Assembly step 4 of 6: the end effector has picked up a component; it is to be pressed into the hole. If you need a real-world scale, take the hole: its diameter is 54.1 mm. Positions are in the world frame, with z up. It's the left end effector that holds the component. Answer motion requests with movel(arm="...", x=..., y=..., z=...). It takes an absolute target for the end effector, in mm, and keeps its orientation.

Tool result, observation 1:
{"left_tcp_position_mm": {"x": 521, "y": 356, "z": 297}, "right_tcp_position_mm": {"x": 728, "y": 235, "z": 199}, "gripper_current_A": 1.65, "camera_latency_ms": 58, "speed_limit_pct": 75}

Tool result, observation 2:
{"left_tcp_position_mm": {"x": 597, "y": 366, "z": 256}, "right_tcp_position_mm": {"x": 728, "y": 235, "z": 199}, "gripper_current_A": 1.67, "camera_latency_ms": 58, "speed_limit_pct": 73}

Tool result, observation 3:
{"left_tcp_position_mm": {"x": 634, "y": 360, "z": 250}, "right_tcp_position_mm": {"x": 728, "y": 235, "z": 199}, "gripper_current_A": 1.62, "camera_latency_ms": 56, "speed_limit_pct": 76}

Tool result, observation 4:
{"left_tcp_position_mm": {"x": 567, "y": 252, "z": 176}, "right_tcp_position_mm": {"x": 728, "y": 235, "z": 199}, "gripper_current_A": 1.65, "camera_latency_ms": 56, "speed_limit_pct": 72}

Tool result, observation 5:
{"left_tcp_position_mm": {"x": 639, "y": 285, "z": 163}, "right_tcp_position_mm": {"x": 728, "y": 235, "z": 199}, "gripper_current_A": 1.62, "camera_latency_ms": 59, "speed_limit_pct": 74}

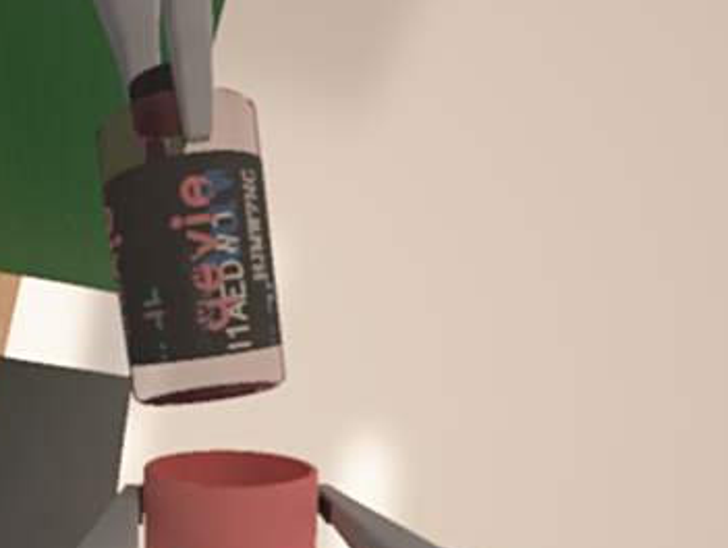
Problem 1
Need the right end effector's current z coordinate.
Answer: 199

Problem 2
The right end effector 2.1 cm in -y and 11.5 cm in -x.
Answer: movel(arm="right", x=613, y=214, z=199)
